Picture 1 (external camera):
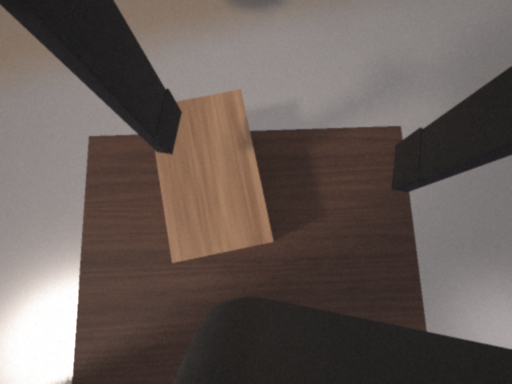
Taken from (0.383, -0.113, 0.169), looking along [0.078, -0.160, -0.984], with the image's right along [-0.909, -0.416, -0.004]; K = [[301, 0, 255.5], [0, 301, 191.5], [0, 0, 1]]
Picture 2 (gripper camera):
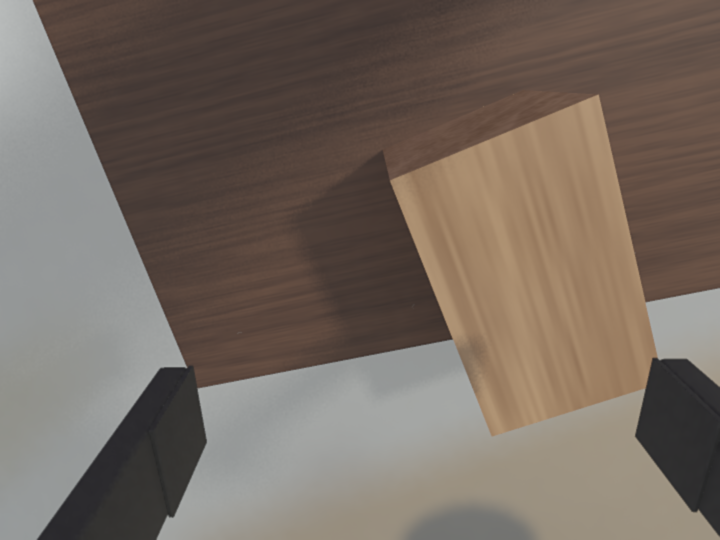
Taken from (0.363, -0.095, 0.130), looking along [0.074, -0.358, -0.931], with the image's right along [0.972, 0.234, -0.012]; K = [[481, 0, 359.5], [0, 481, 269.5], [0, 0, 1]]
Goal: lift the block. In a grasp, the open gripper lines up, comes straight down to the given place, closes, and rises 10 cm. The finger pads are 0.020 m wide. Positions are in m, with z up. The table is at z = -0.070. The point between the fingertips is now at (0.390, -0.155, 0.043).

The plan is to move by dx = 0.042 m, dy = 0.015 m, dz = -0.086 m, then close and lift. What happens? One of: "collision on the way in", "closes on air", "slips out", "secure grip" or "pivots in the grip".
secure grip
